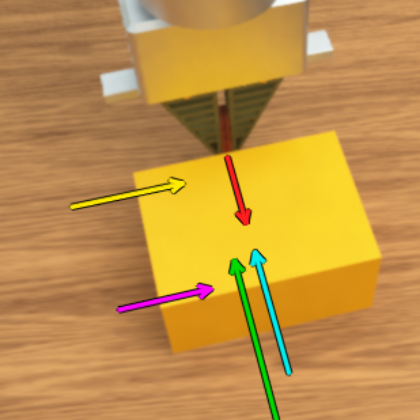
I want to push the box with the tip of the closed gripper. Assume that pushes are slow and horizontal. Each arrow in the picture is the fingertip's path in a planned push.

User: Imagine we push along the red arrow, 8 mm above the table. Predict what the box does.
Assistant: It slides along with almost no turn.
